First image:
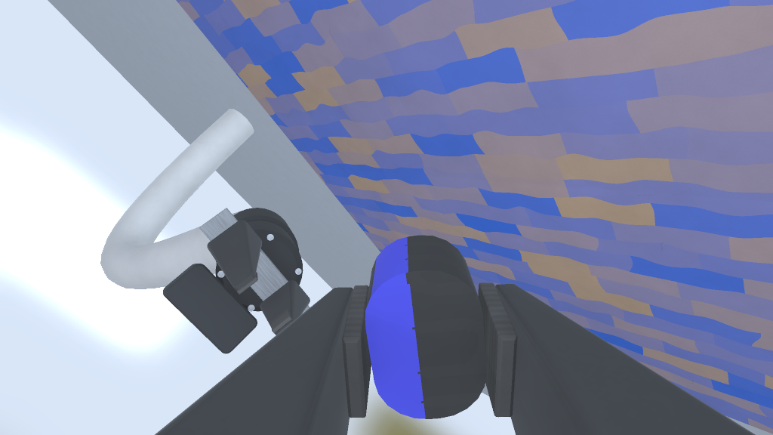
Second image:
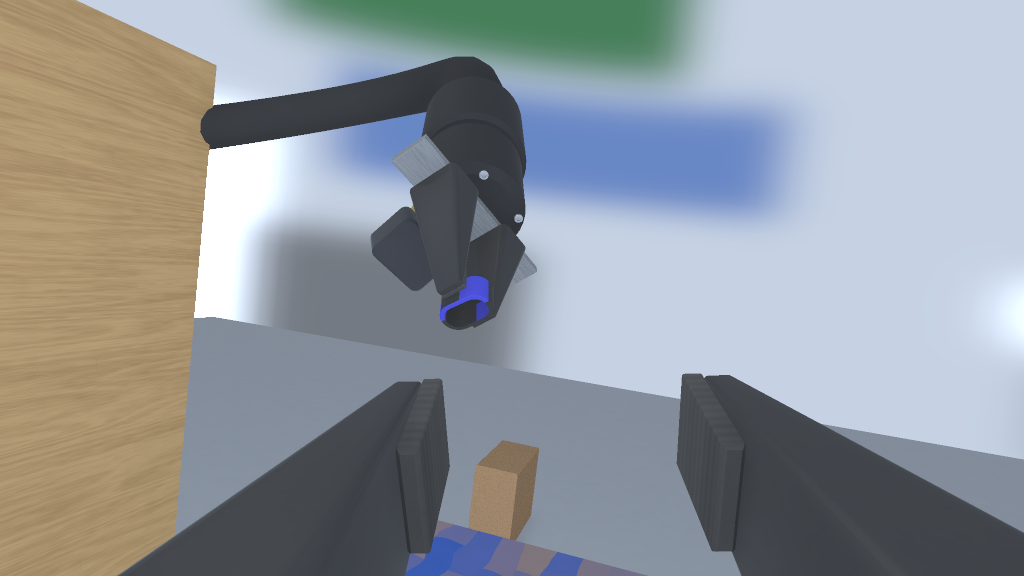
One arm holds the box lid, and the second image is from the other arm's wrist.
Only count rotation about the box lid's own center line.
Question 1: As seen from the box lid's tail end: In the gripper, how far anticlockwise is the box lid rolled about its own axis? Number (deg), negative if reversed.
+4.7
